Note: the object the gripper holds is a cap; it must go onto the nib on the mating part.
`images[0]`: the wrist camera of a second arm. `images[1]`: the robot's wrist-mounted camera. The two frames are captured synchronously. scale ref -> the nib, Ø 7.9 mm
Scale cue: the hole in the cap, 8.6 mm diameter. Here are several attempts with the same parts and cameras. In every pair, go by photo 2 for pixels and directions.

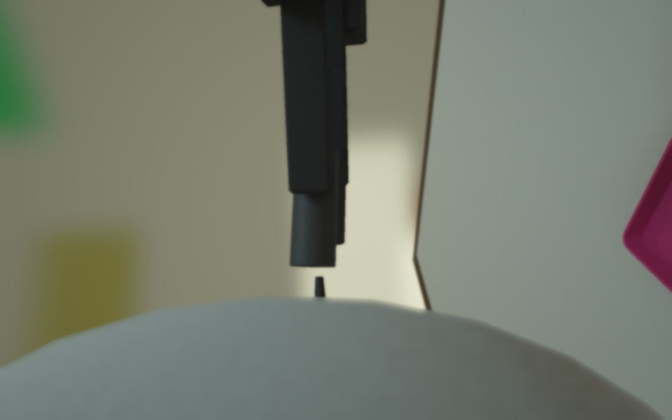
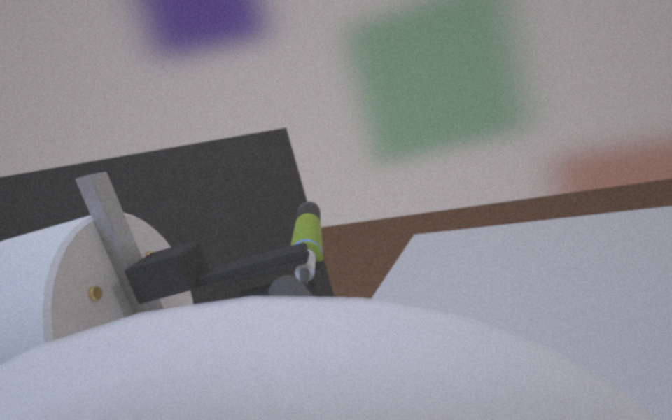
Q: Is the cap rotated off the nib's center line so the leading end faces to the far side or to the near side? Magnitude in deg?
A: 5 degrees to the far side

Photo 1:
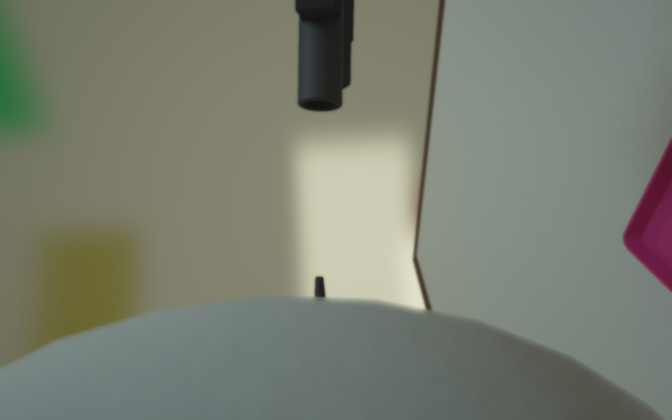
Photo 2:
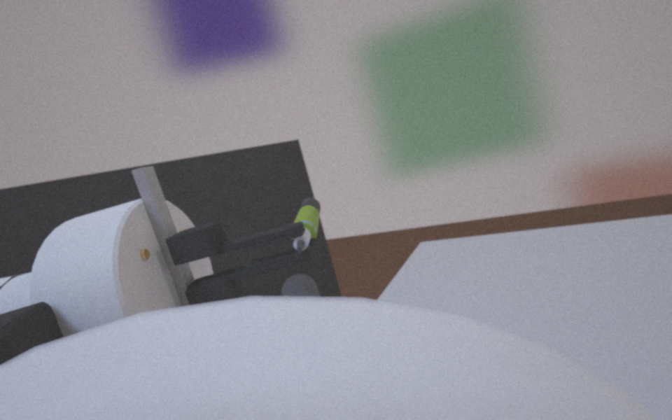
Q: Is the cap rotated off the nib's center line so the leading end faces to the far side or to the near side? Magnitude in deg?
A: 3 degrees to the far side

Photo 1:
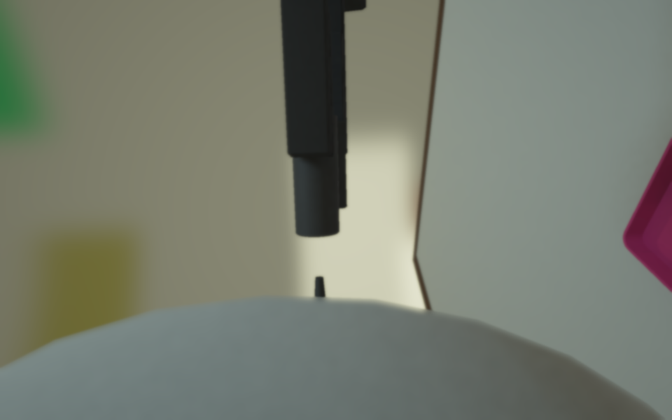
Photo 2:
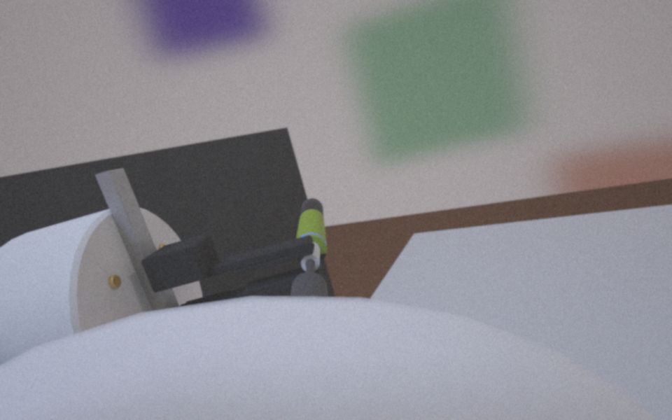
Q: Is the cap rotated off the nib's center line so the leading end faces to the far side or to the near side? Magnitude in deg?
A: 0 degrees

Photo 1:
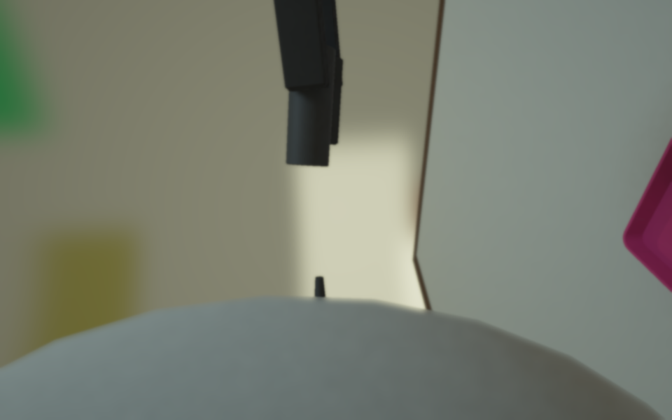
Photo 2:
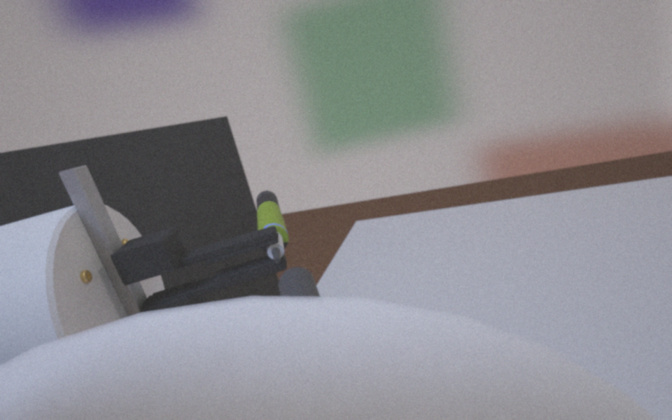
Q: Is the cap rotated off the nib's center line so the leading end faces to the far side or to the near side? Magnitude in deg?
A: 5 degrees to the near side

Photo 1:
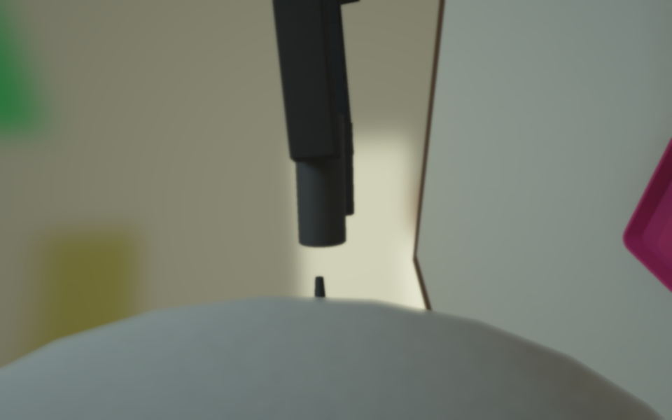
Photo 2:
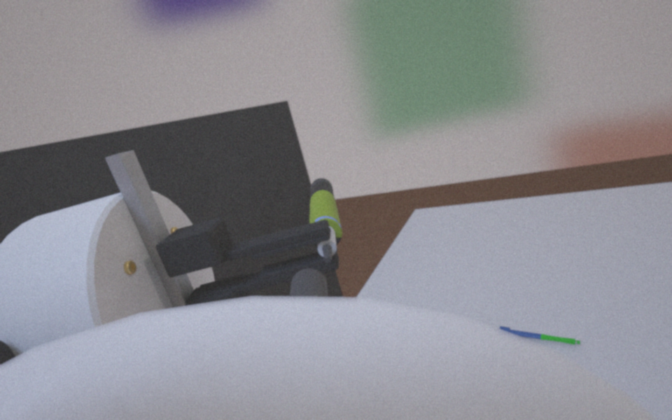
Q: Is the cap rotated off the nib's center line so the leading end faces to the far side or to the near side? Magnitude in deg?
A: 0 degrees
